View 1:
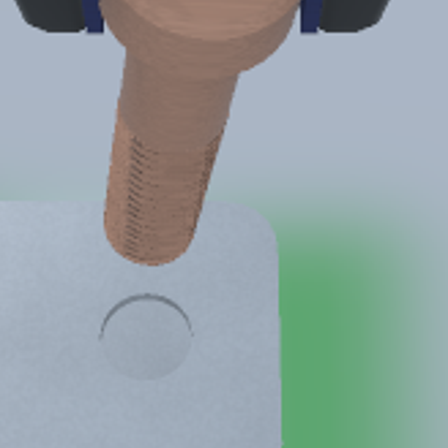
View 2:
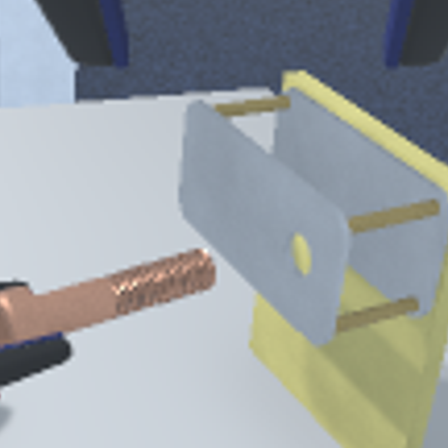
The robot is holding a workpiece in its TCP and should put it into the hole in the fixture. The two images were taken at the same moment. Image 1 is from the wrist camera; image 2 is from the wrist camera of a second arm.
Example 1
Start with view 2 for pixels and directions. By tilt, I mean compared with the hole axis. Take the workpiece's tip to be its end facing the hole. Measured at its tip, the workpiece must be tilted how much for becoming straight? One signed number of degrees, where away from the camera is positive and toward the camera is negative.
-6°

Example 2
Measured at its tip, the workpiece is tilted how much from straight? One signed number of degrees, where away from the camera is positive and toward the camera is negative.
+6°

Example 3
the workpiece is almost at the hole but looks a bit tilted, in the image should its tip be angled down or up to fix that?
its tip should be angled down.

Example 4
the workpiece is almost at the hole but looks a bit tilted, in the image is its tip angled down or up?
its tip is angled up.

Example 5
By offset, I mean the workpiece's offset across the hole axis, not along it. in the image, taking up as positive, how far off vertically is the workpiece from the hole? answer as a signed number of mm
+2 mm

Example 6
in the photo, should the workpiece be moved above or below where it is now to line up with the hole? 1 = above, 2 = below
2

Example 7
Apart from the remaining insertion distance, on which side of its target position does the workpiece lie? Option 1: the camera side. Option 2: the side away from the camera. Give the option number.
1

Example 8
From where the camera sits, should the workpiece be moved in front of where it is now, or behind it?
behind

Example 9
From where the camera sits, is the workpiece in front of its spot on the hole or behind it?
in front
